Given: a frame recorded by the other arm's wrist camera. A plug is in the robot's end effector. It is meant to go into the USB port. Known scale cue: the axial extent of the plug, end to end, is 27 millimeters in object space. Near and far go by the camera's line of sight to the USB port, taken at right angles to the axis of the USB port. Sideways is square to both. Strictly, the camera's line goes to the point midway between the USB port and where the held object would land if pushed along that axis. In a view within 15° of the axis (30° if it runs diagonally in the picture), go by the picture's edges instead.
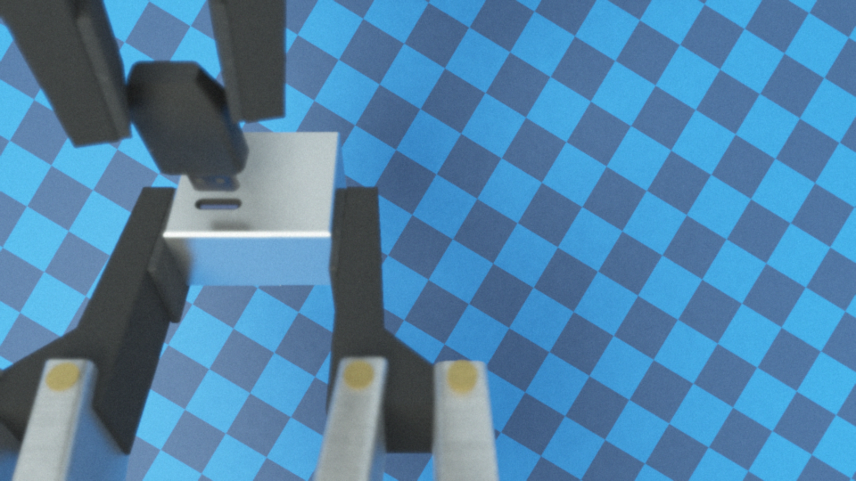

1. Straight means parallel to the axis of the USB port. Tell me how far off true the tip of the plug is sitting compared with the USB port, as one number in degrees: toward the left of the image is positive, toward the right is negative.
-4°

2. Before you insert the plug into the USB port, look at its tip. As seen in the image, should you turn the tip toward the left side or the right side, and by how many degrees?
The left side, 4 degrees

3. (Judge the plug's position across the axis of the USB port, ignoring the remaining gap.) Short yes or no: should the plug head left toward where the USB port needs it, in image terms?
Yes

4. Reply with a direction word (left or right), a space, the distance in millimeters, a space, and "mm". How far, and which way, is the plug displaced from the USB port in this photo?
right 0.8 mm

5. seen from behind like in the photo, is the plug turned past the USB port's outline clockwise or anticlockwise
clockwise

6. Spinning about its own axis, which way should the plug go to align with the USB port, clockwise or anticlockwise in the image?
It should go anticlockwise.

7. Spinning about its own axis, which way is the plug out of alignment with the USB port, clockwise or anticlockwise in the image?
It's out clockwise.

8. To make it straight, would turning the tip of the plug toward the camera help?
Yes

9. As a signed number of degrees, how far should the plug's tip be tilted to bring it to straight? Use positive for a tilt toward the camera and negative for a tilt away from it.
+3°

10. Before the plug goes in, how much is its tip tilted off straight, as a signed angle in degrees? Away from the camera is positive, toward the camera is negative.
+3°

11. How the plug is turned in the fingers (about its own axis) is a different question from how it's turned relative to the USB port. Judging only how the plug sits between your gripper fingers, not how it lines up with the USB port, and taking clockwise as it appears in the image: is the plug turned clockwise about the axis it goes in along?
Yes

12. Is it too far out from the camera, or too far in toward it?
Too far in toward the camera, 1.1 mm.

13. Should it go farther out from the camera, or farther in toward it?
Farther out from the camera, 1.1 mm.

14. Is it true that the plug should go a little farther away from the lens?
Yes
